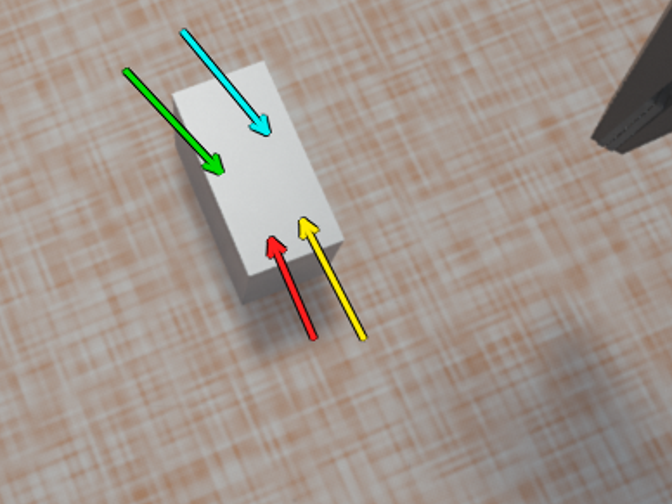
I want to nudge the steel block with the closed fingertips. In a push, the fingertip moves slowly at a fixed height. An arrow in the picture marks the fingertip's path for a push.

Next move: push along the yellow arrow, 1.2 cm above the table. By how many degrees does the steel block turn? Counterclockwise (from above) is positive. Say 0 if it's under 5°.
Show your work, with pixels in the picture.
The push goes from (363, 337) to (303, 221).
In the picture, it goes mostly up.
The center of mass is at (252, 188). Projected to the push's height, it's at (251, 193).
The push's line passes right of the center of mass.
Pushing up, right of the center of mass, turns it counterclockwise.
Answer: 18
